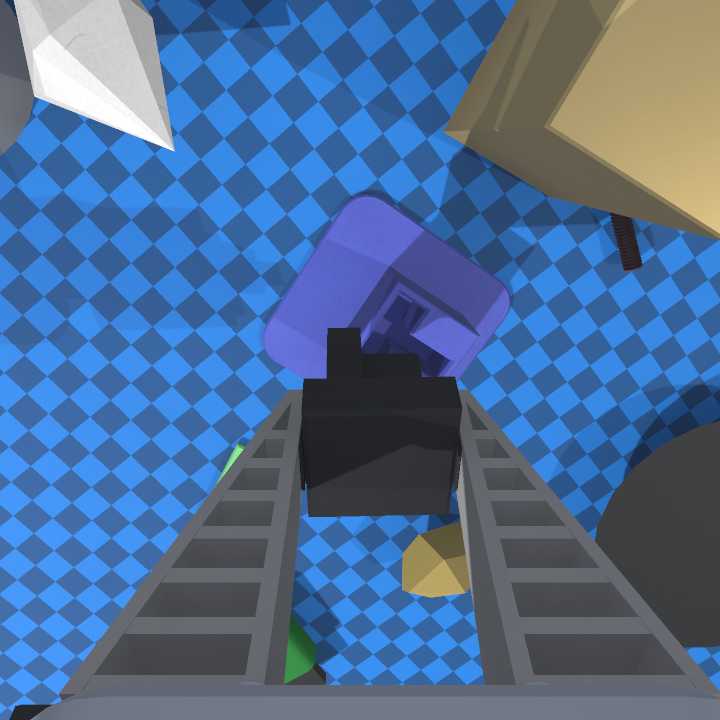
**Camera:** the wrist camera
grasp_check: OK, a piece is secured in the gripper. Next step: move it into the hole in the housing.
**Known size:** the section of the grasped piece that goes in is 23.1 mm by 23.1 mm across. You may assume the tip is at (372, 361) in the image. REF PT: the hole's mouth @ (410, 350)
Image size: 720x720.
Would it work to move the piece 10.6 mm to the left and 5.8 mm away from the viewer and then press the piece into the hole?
Not yet. That move goes the wrong way. Tilt the piece's back end 7° to the right and 17° toward the viewer, pivoting on its tip. Turn it 35° clockwise, as seen from its back end. Shift the piece 10.6 mm to the right and 5.8 mm away from the viewer. Then push it straight in.

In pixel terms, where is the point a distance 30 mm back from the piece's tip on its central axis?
(378, 441)

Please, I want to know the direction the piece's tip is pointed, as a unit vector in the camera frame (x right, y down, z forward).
[-0.03, -0.60, 0.80]

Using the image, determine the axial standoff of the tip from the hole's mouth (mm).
15.1 mm

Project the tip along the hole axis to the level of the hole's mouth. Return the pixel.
(368, 344)
